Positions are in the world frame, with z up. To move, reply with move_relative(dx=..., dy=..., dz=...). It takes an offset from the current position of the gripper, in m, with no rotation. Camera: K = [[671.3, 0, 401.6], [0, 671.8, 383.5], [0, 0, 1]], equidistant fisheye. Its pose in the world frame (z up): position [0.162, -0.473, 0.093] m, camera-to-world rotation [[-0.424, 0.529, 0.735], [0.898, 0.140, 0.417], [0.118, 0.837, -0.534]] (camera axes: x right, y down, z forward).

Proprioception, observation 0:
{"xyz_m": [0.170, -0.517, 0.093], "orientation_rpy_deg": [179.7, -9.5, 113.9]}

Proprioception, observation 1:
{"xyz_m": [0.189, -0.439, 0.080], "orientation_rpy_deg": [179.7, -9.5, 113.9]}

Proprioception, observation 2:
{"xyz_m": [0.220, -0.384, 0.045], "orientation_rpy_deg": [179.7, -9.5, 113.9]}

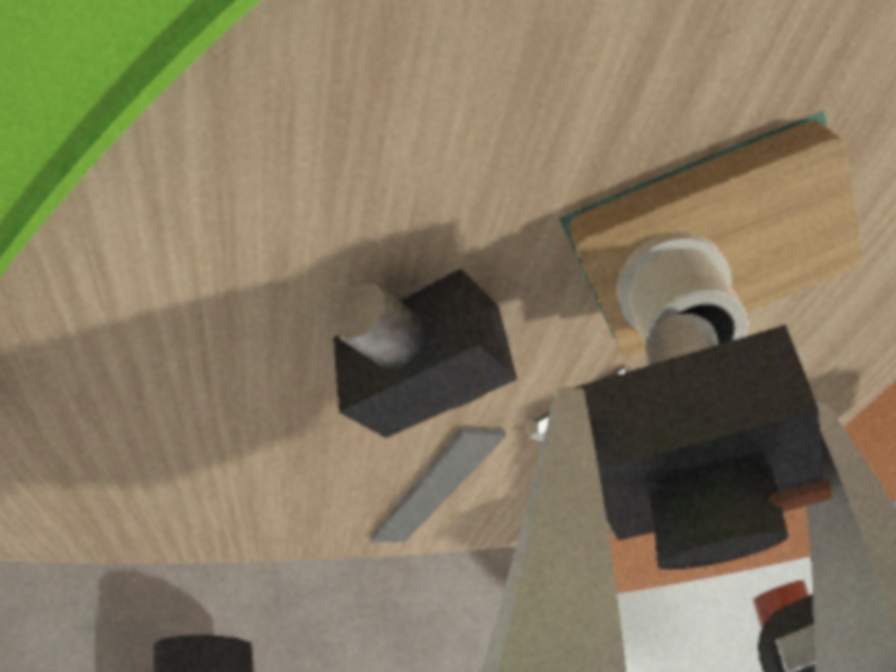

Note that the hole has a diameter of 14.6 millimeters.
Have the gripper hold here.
move_relative(dx=0.000, dy=0.000, dz=0.000)
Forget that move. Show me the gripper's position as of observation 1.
[0.189, -0.439, 0.080]
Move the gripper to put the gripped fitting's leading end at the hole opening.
move_relative(dx=-0.001, dy=0.005, dz=-0.001)
